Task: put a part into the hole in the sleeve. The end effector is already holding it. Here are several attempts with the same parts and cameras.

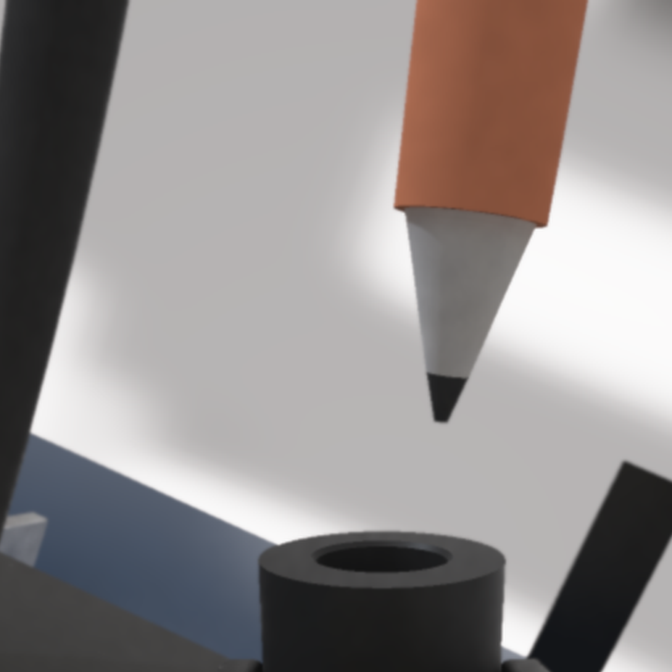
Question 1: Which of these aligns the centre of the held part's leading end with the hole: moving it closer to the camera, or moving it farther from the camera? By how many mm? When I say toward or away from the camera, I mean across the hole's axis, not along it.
9.4 mm farther
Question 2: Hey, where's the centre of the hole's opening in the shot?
(381, 555)
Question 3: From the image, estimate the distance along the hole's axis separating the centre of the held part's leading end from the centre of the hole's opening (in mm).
15.2

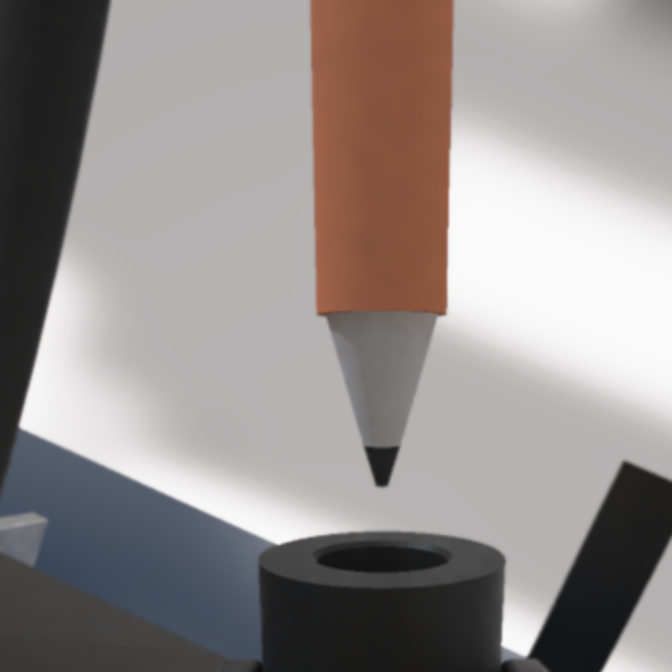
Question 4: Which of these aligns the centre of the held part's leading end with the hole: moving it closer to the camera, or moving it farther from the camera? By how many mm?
0.0 mm
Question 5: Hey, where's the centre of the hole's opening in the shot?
(381, 555)
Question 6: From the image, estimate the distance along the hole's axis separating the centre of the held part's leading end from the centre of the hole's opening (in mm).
7.7
